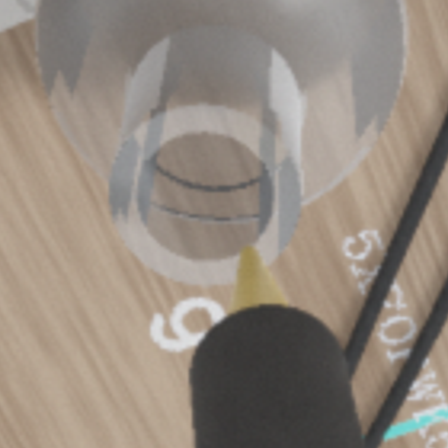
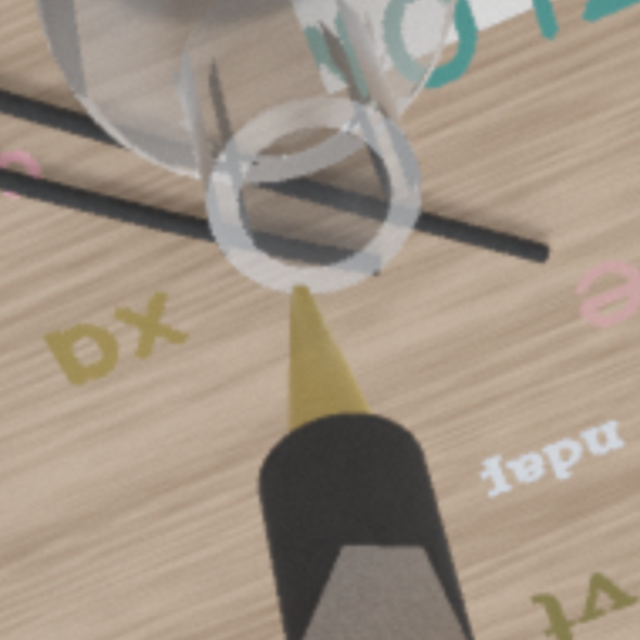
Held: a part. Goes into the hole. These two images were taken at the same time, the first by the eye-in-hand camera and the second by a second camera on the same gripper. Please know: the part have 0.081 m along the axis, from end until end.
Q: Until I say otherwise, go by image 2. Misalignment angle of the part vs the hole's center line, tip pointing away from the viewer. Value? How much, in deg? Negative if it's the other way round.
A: -5
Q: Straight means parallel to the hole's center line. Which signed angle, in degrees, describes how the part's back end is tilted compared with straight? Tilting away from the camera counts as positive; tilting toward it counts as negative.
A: +5°
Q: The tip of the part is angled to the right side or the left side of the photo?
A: It is angled to the right side.
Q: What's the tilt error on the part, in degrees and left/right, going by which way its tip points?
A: 2° right
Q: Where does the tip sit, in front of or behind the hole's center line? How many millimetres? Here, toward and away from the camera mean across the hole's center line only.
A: behind, 4.7 mm
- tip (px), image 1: (249, 253)
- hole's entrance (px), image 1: (205, 198)
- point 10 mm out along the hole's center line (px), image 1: (201, 231)
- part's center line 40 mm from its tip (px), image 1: (275, 423)
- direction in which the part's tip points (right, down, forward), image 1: [-0.09, -0.58, 0.81]
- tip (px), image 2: (300, 292)
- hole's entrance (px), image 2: (315, 199)
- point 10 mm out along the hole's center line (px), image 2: (329, 246)
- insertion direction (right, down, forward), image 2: [-0.18, -0.71, 0.68]
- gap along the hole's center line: 9.5 mm
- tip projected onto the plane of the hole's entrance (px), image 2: (288, 246)
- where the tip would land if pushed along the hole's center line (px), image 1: (251, 220)
